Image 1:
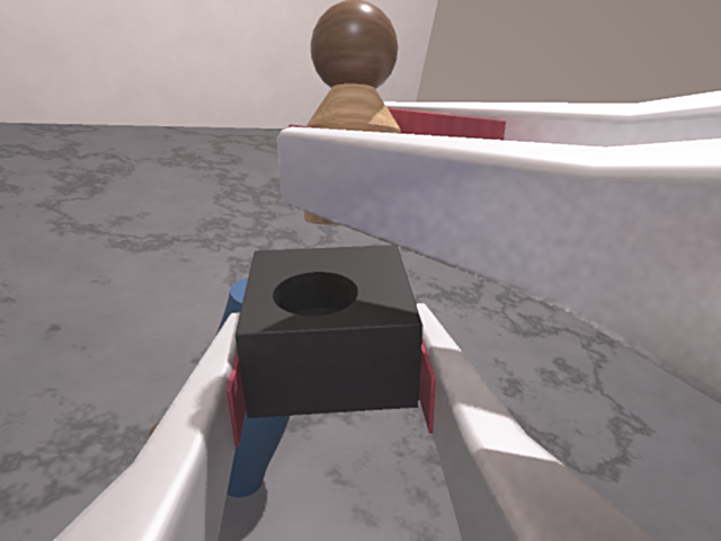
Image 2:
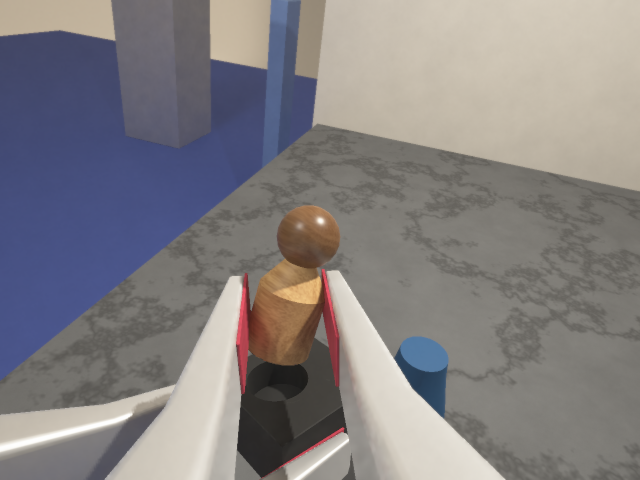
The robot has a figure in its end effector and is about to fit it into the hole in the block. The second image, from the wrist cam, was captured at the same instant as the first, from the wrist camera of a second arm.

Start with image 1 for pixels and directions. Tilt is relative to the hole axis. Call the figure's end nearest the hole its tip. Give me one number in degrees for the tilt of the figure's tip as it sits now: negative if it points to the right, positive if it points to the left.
+3.0°
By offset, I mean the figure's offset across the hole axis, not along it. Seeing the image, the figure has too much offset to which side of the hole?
The right
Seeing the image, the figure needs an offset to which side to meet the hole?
The left
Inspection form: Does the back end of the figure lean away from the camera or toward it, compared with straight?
The back end leans 20.0° away from the camera.
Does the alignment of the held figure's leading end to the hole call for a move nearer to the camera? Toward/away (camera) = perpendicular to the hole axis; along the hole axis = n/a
No
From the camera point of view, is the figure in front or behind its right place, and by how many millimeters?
In front, 5.1 mm
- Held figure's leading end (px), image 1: [350, 222]
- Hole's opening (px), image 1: [315, 292]
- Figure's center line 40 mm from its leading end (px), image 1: [355, 7]
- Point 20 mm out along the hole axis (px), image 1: [310, 208]
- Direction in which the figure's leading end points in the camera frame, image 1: [-0.02, 0.99, 0.15]
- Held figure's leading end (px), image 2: [275, 348]
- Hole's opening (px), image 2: [277, 379]
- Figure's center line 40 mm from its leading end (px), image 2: [316, 210]
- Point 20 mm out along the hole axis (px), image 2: [274, 324]
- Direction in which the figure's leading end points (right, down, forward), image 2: [-0.28, 0.94, 0.21]
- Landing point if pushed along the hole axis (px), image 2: [279, 400]
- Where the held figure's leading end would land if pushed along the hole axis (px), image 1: [352, 302]
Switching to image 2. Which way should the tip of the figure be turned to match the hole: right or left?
Right
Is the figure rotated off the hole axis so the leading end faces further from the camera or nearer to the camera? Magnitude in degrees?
Nearer, 8.7 degrees
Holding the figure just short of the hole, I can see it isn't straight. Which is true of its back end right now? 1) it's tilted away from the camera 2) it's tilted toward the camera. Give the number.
1
